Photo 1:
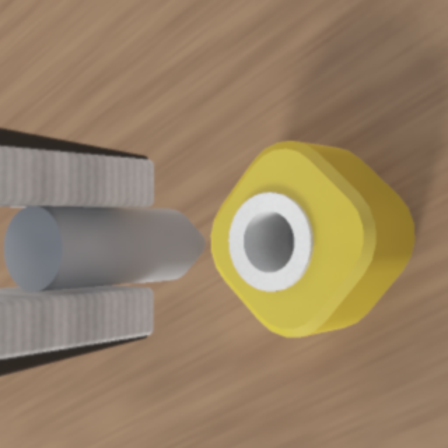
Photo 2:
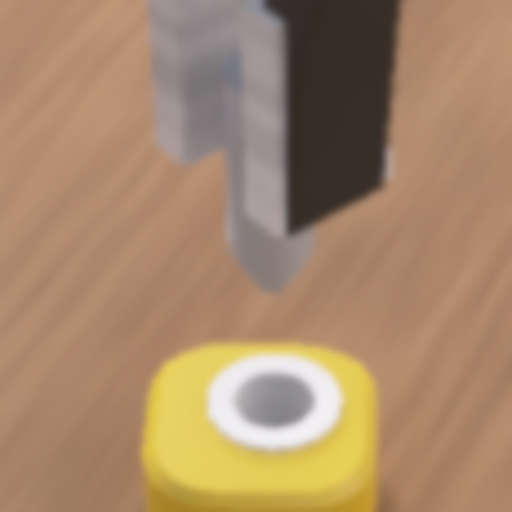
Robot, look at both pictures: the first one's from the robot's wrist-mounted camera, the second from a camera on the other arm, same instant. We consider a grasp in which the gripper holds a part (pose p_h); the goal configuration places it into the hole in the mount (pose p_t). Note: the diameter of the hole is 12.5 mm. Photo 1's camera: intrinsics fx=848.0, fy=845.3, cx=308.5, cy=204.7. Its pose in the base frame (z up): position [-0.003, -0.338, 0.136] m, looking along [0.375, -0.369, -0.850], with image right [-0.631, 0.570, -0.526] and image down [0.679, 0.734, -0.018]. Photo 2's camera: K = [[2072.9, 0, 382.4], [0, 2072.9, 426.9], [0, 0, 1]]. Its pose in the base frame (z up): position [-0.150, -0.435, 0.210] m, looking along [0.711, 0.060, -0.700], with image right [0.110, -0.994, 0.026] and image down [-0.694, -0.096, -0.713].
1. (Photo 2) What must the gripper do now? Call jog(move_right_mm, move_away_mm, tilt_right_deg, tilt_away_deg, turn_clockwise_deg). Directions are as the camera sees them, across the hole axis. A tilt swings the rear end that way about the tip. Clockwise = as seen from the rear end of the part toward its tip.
jog(0.0, 0.1, 0, 0, 0)
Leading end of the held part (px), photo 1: (195, 243)
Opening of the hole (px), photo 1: (268, 241)
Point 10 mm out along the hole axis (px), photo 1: (238, 242)
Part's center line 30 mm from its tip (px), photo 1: (65, 247)
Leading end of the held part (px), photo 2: (272, 283)
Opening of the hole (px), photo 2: (274, 399)
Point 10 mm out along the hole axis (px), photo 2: (273, 350)
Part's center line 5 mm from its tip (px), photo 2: (272, 256)
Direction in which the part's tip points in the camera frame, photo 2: [-0.03, 0.71, 0.70]
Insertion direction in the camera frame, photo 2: [-0.03, 0.71, 0.70]
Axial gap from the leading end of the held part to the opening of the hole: 0.0228 m
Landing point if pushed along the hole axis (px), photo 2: (274, 400)
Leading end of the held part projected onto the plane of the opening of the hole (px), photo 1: (268, 241)
